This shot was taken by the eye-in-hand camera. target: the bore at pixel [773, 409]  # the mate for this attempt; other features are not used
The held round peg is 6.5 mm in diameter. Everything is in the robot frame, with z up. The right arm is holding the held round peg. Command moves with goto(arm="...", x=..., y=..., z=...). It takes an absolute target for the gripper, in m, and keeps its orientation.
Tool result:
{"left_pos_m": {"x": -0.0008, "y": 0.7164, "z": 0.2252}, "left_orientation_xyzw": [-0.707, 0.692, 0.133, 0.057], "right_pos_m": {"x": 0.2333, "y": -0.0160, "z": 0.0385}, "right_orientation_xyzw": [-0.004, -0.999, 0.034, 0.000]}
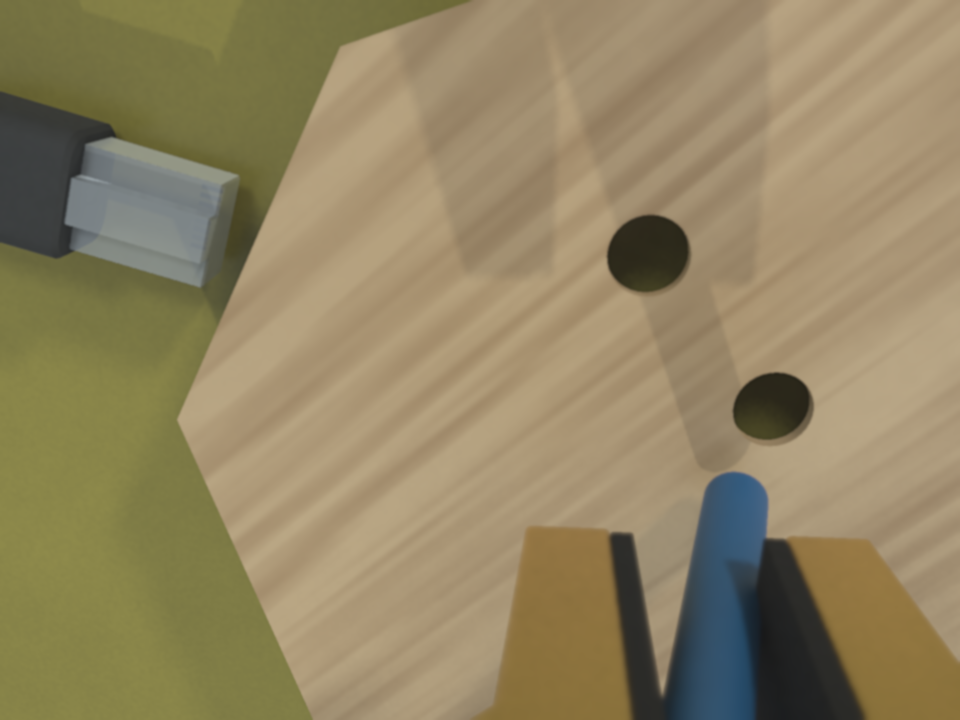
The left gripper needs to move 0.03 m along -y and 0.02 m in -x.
goto(arm="left", x=-0.0208, y=0.6864, z=0.2252)
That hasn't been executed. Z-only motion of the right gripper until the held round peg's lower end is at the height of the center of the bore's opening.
goto(arm="right", x=0.2333, y=-0.0160, z=0.0352)
